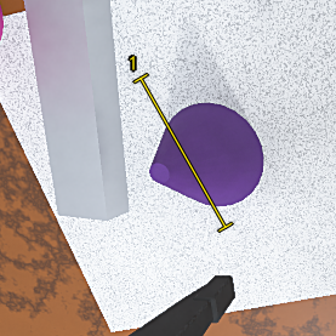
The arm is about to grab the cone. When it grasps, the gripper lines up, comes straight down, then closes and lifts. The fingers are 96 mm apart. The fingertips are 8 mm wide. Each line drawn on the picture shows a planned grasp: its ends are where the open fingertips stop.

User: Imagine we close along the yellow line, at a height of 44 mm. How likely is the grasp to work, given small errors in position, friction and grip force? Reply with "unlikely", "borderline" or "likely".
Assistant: likely
